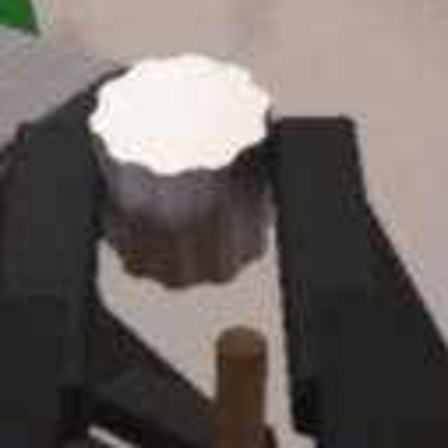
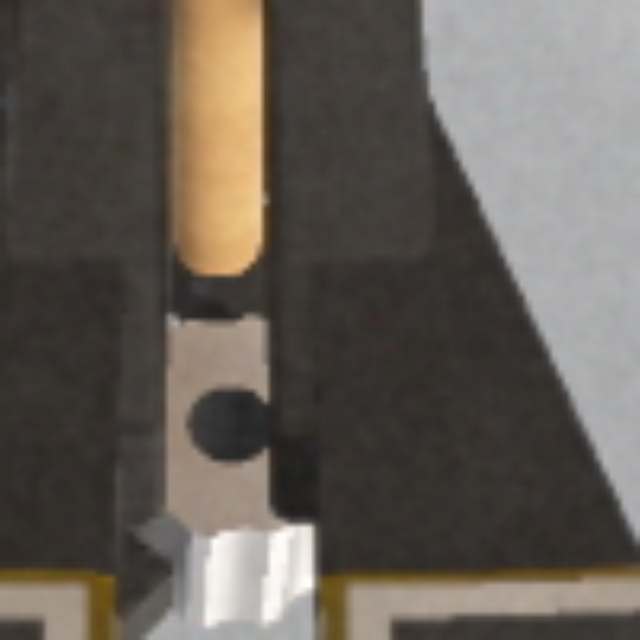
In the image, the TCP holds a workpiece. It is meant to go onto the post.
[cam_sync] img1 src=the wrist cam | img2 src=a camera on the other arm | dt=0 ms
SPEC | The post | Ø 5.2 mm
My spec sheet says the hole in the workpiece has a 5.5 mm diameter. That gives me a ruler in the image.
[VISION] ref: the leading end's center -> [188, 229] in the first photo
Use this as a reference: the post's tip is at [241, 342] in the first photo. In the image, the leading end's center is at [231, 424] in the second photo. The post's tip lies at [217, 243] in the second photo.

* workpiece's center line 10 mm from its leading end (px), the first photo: [183, 151]
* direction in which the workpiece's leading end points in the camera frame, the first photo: [0.06, 0.85, 0.53]
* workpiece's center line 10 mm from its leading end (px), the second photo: [225, 491]
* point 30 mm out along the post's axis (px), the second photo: [217, 451]
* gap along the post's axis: 1.0 cm
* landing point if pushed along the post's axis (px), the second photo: [232, 350]
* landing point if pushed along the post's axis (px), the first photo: [189, 301]
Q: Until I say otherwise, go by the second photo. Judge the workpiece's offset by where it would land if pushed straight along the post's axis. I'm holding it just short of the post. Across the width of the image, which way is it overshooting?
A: To the right.
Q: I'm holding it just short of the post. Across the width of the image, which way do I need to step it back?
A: To the left.
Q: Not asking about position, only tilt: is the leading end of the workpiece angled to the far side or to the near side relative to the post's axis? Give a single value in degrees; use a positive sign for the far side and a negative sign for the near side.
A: +1
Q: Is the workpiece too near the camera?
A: Yes
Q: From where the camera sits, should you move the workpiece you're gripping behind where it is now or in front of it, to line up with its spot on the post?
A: Behind
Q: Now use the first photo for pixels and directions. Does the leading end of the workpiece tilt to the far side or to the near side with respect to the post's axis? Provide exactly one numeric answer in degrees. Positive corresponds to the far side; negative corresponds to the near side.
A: +1
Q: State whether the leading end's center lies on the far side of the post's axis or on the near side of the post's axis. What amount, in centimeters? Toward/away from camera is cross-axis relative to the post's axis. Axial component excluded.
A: far side, 0.5 cm
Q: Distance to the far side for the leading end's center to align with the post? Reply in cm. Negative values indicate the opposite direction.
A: -0.5
